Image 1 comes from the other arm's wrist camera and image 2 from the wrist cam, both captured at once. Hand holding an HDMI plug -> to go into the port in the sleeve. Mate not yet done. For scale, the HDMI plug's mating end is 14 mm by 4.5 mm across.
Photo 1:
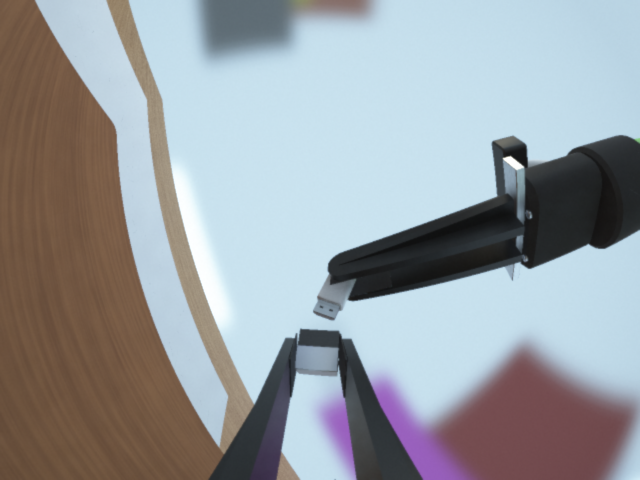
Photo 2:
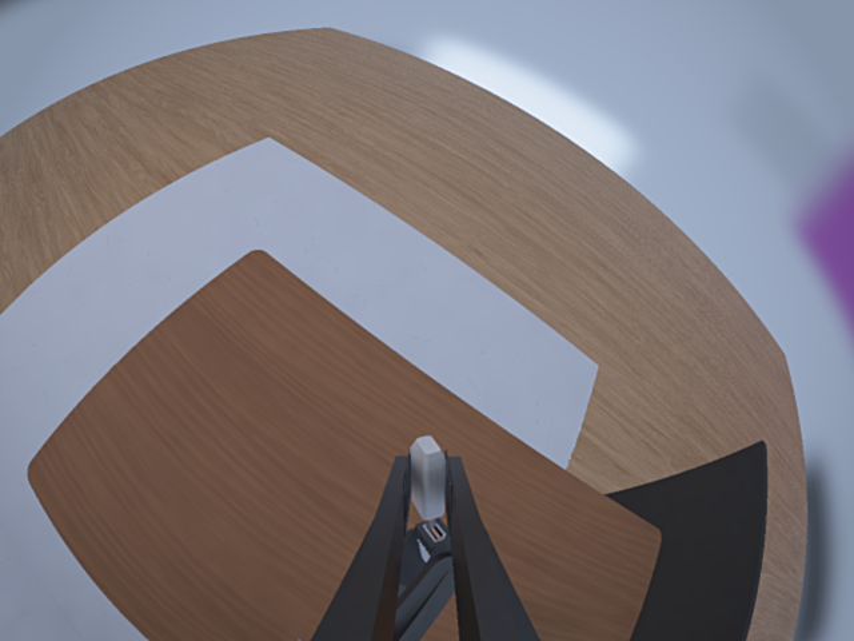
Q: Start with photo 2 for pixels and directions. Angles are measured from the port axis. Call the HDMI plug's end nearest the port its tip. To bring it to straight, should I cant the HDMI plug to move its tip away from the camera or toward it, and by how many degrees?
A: Tip toward the camera, 17°

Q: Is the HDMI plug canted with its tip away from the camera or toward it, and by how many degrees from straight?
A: Tip away from the camera, 17°

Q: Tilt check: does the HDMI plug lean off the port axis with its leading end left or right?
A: left

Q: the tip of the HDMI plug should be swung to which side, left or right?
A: right

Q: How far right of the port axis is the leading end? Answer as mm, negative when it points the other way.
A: -2.4

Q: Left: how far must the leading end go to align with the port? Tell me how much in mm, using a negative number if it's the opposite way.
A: -2.4

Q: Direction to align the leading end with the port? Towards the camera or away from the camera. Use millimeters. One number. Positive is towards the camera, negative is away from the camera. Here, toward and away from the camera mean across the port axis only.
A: -1.7

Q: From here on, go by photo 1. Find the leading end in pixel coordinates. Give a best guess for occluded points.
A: [323, 316]

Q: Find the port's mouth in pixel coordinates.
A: [320, 333]

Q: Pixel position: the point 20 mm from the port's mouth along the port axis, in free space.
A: [323, 304]

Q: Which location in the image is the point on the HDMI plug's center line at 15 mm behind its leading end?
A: [333, 296]

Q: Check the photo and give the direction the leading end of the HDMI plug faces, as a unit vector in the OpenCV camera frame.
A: [-0.41, 0.68, -0.61]

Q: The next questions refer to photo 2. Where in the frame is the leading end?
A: [427, 517]

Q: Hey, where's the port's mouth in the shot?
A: [434, 531]

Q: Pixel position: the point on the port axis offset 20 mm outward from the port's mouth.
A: [429, 499]

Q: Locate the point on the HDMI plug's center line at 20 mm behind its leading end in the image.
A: [427, 490]

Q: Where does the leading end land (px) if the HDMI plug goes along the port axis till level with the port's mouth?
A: [430, 534]

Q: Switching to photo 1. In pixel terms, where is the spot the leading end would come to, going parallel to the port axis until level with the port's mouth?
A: [321, 332]
